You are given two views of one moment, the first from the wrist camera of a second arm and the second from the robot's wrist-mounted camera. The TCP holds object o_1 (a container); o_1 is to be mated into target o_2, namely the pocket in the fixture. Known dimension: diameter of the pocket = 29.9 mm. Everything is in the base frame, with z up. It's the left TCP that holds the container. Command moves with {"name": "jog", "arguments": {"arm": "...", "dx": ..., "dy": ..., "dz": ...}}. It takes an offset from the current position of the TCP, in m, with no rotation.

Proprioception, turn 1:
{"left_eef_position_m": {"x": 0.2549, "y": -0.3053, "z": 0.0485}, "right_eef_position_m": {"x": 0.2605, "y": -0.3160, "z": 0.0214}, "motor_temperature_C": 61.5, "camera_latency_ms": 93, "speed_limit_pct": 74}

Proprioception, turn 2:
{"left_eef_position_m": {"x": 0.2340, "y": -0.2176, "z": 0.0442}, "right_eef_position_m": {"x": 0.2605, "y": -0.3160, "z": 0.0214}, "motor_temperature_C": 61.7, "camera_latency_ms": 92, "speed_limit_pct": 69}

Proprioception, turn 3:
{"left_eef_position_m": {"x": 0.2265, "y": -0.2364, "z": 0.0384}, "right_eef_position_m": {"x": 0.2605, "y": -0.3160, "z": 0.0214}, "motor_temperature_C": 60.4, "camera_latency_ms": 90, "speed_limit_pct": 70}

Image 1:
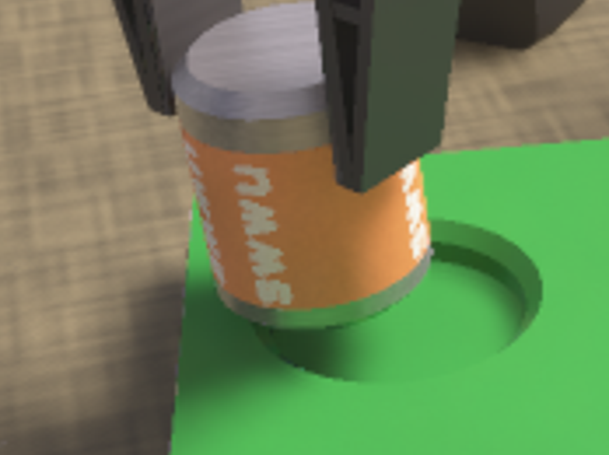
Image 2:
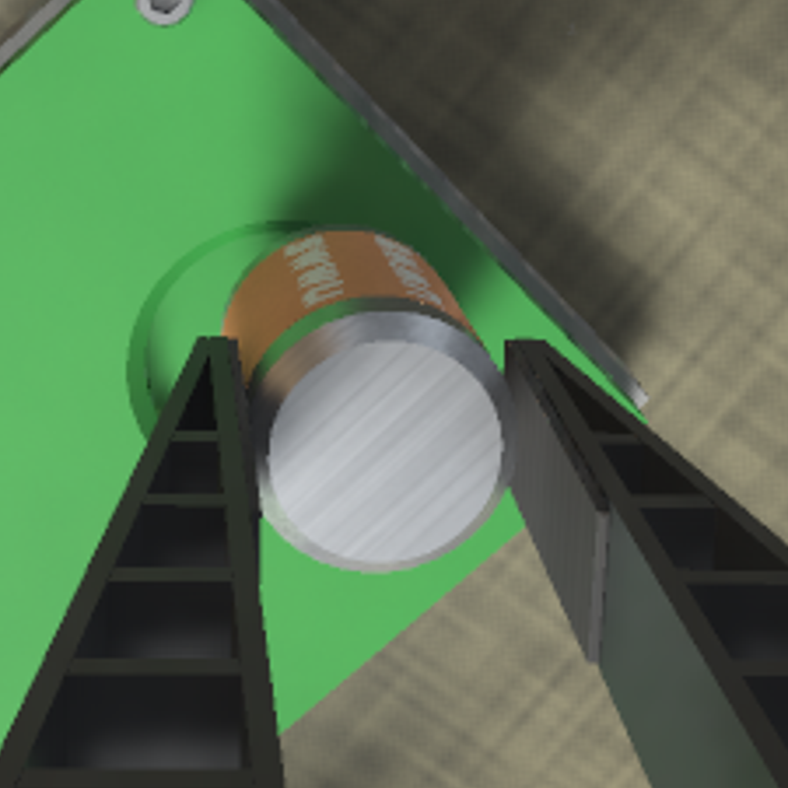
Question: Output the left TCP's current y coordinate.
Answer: -0.2364
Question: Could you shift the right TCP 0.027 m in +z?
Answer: {"name": "jog", "arguments": {"arm": "right", "dx": 0.0000, "dy": 0.0000, "dz": 0.0270}}
